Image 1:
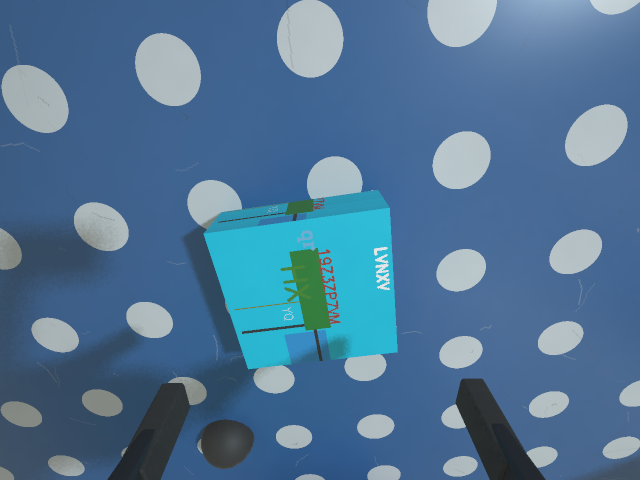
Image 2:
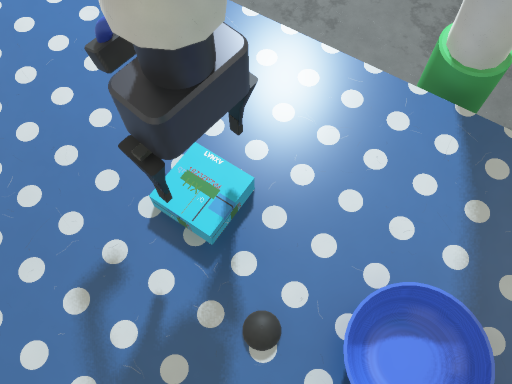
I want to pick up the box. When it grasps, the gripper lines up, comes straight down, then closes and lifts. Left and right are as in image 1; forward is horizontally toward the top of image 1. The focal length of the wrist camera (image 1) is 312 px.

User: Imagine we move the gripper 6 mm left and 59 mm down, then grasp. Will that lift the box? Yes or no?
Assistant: Yes

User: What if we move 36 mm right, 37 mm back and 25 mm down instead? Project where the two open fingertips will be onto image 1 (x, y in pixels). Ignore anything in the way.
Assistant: [303, 403] and [499, 400]
